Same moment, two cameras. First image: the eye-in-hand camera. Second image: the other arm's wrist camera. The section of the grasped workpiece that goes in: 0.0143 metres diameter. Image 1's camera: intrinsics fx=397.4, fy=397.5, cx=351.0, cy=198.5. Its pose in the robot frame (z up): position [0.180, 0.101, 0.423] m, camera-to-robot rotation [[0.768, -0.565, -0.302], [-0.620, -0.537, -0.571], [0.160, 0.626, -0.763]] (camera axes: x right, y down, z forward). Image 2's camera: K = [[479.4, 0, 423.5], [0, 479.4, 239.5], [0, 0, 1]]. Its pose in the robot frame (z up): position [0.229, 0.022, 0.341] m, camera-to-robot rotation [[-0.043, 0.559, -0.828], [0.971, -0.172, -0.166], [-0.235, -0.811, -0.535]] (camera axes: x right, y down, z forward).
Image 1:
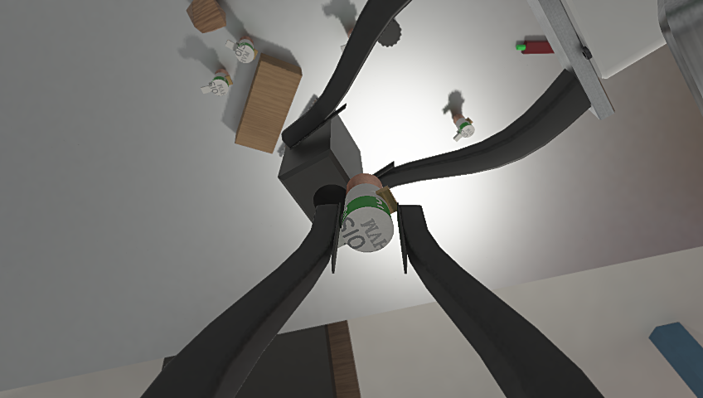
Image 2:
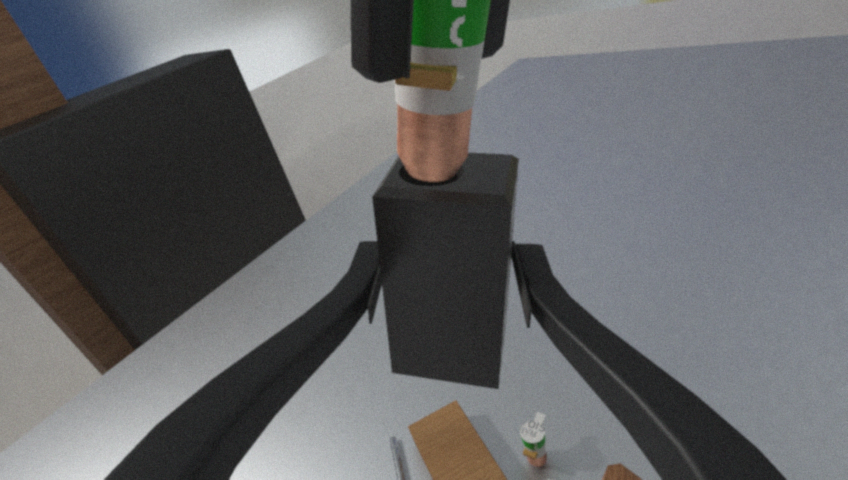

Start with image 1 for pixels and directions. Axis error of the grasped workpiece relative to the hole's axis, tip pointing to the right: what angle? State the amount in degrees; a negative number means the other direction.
2
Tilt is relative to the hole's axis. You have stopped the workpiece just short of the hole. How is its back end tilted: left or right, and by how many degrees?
Left, 2°
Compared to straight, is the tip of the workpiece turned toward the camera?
No
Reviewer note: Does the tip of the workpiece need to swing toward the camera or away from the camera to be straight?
The tip needs to swing 4° toward the camera.
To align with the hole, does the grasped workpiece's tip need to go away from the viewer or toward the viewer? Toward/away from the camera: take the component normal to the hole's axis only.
away
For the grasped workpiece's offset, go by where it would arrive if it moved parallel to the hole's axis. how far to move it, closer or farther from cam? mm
farther, 11.7 mm
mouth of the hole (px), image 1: [331, 200]
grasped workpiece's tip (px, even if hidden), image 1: [364, 185]
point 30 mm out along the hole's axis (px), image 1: [331, 242]
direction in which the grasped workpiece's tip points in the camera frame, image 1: [-0.01, -0.44, 0.90]
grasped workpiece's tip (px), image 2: [431, 169]
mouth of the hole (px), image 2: [431, 171]
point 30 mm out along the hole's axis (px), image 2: [427, 43]
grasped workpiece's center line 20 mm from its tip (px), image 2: [436, 71]
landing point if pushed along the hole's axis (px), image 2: [432, 207]
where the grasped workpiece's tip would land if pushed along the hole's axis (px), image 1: [362, 175]
